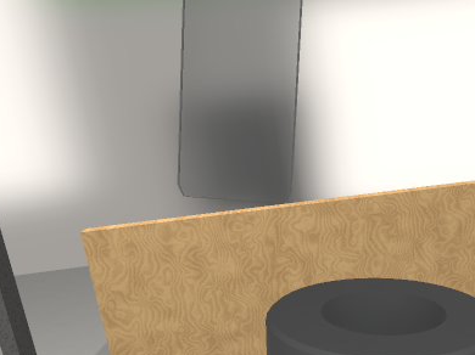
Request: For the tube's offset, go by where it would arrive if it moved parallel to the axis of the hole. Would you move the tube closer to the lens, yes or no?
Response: Yes

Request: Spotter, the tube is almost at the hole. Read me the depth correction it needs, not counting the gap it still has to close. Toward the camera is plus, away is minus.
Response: +3.3 mm

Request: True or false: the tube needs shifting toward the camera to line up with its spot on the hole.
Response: True

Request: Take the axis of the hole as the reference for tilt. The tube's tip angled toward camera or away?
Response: toward

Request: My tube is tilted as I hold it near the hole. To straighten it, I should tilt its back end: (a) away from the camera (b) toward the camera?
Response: b

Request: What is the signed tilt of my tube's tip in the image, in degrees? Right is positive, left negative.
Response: -4°

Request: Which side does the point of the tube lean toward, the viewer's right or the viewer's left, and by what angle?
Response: The viewer's left, 4°

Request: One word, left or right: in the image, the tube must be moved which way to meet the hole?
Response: right

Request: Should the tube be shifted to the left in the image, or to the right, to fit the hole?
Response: It should be shifted to the right.
